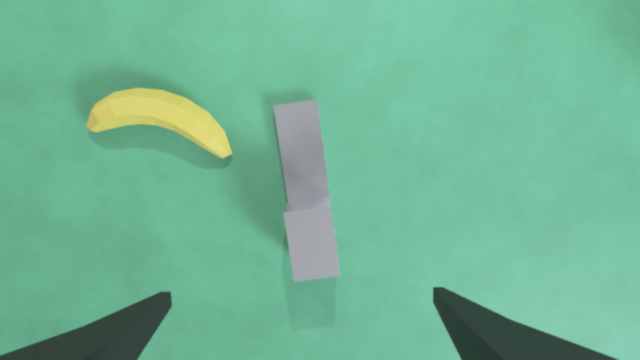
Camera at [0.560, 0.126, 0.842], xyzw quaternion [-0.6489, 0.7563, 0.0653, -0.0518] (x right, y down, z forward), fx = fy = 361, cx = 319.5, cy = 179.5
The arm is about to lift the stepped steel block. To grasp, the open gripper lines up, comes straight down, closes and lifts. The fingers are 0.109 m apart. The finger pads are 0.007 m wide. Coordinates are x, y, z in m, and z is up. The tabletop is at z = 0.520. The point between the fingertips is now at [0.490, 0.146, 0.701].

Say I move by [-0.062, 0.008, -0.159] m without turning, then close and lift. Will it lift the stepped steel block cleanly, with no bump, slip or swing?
No
